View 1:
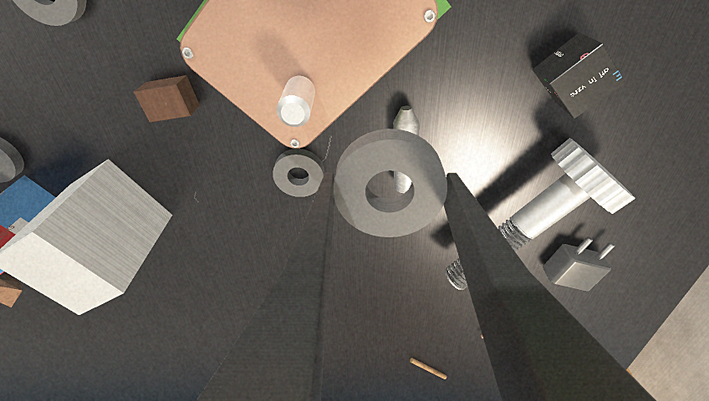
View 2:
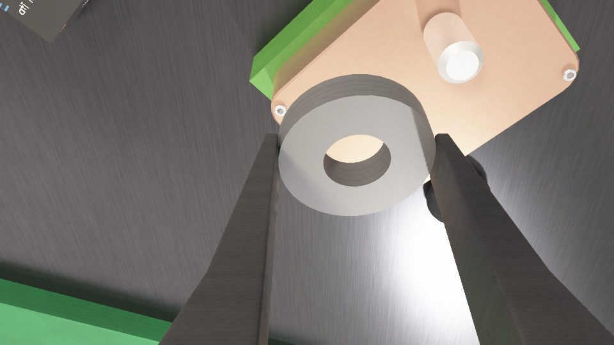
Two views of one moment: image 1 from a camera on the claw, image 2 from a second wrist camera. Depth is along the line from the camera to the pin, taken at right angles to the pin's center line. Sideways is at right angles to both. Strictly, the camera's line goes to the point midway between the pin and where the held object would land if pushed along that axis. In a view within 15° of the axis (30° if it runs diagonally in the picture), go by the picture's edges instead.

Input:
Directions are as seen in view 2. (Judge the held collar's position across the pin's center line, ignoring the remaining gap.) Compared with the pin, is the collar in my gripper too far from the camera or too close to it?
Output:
It's too close to the camera.
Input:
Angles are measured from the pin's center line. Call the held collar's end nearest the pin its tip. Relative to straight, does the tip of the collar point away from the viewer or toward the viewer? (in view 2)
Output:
toward
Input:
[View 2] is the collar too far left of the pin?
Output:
yes
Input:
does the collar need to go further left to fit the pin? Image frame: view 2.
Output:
no
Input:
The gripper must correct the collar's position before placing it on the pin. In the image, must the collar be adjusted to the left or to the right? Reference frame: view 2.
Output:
To the right
